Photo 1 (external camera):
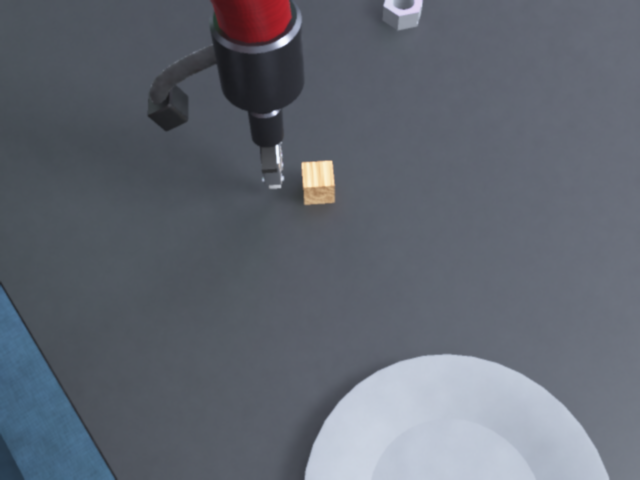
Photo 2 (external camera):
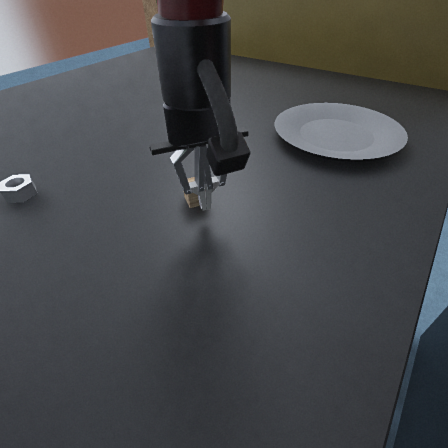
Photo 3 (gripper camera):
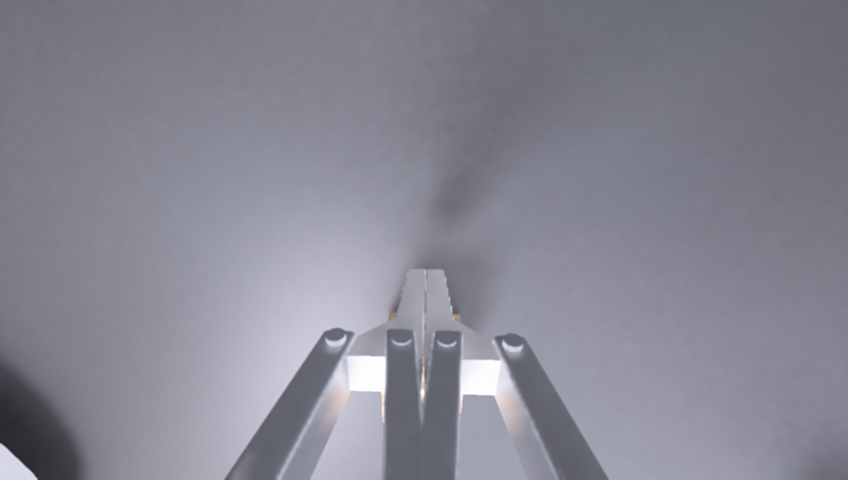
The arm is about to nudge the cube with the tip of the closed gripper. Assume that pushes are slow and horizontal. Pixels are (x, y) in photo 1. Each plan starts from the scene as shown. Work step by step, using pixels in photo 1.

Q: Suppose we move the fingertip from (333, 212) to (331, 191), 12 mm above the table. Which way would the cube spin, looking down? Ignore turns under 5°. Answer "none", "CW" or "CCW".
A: Center of mass: (318, 182)
Looking along the push, its line passes 12 mm right of the center of mass.
Pushing on the right turns it counterclockwise.
Answer: CCW

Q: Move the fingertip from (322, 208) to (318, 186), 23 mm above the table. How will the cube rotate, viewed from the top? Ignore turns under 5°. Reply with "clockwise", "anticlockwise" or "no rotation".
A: Center of mass: (318, 182)
The line of the push goes through the center of mass.
That leaves almost no lever to turn it.
Answer: no rotation

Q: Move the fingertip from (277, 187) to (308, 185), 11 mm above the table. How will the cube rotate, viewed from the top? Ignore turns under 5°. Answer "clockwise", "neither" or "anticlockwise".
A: Center of mass: (318, 182)
The line of the push goes through the center of mass.
That leaves almost no lever to turn it.
Answer: neither

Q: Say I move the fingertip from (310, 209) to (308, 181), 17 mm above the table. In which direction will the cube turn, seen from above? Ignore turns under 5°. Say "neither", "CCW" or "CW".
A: Center of mass: (318, 182)
Looking along the push, its line passes 9 mm left of the center of mass.
Pushing on the left turns it clockwise.
Answer: CW

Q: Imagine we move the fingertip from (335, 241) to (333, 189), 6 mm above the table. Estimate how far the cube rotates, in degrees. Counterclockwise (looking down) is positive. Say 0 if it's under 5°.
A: Center of mass: (318, 182)
Looking along the push, its line passes 14 mm right of the center of mass.
Pushing on the right turns it counterclockwise.
Answer: 39

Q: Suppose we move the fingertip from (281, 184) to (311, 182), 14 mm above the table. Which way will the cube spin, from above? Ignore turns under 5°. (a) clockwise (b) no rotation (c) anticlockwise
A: Center of mass: (318, 182)
The line of the push goes through the center of mass.
That leaves almost no lever to turn it.
Answer: b
